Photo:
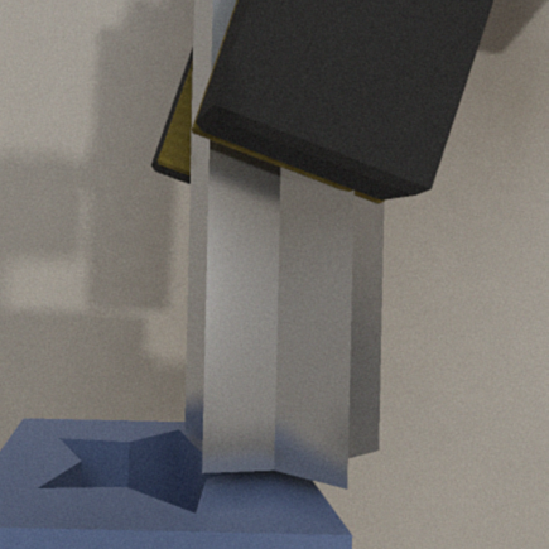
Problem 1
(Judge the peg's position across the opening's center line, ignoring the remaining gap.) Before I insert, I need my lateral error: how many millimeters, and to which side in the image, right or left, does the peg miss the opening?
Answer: 15.7 mm, right
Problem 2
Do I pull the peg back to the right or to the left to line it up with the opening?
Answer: left
